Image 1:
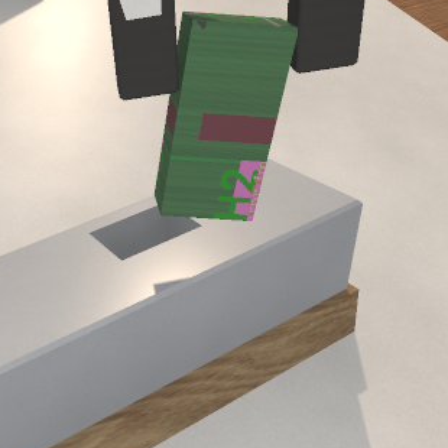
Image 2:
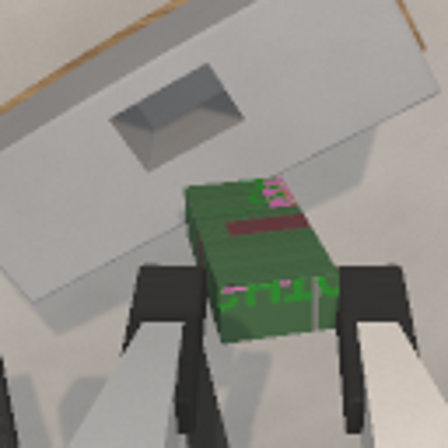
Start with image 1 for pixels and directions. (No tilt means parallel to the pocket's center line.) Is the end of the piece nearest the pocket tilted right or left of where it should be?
left

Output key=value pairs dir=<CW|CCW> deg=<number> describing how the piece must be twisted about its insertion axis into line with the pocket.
dir=CCW deg=29

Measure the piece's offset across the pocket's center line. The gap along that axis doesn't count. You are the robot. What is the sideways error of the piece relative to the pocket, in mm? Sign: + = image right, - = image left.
+12.2 mm

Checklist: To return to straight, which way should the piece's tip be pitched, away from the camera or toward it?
The tip should be pitched 7° away from the camera.

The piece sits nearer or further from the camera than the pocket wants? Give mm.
Nearer, 10.7 mm.

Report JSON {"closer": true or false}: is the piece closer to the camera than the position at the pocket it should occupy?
{"closer": true}

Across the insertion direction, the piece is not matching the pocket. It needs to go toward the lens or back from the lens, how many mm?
Back from the lens, 10.7 mm.
